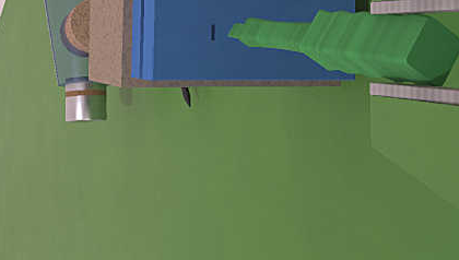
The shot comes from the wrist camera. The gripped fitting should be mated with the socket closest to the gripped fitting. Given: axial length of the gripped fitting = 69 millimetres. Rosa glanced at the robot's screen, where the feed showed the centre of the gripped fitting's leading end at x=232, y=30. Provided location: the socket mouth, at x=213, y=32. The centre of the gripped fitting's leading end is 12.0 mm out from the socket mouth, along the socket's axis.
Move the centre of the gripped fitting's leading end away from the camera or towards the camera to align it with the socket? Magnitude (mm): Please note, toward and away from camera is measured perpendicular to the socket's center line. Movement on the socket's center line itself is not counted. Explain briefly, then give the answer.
Leading end at x=232, y=30, socket at x=213, y=32
Gap along the axis ≈ 12.0 mm
Pushed straight in, it lands at x=211, y=30
Its miss has a component of 1.4 px towards the camera
Scale that way ≈ 3.82 px/mm
Offset = 1.4 / 3.82 = 0.4 mm
=> away, 0.4 mm
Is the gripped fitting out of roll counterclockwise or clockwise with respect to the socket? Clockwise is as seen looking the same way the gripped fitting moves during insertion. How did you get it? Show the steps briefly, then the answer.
Across its leading end, its midline runs from x=228, y=36 to x=236, y=23
Matched to the socket, that would run from x=231, y=37 to x=232, y=22
So it's rolled about 31° clockwise
=> clockwise
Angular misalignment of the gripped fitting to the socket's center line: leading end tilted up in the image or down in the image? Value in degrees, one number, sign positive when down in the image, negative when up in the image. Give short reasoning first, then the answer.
Leading end at x=232, y=30
50 mm back along its center line: x=357, y=43
If it were straight, that would be at x=357, y=26
The difference has a component of 17.1 px down in the image
At about 6.11 px/mm, that's 17.1 / 6.11 = 2.8 mm
Its back end leans asin(2.8 / 50) = 3° that way, so its leading end points up in the image
=> -3
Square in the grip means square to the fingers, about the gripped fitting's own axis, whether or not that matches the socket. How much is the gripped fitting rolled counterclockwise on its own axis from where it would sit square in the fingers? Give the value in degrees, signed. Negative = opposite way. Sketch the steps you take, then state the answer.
Across its leading end, its midline runs from x=228, y=36 to x=236, y=23
Square in the fingers, that would run from x=231, y=37 to x=232, y=22
So it's rolled about 31° clockwise
=> -31
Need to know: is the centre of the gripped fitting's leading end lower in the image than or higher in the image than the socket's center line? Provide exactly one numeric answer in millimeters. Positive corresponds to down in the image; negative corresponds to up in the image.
-0.5
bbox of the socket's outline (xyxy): [211, 24, 215, 40]
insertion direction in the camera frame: [-0.38, 0.04, 0.93]
